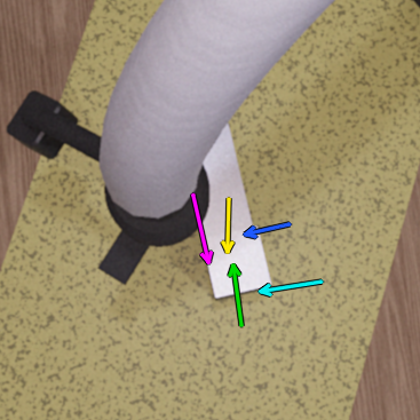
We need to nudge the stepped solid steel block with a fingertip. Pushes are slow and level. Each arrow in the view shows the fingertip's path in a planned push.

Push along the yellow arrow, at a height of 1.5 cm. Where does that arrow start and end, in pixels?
From (228, 198) to (227, 251)

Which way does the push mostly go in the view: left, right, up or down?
down

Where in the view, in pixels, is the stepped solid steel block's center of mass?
(228, 236)

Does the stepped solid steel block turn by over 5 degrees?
No
